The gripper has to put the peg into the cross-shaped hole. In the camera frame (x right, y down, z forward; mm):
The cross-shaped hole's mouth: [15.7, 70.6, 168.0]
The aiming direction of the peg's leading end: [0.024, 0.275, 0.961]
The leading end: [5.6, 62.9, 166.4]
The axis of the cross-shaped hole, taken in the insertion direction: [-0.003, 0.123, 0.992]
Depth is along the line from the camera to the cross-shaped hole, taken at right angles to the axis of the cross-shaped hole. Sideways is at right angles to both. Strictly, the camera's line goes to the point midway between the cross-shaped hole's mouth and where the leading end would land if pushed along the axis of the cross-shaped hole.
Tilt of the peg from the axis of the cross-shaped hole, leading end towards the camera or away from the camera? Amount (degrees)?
9° away
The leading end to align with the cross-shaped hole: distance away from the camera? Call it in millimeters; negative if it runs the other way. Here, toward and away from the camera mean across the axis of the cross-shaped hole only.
10
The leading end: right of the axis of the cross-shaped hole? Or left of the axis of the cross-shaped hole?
left
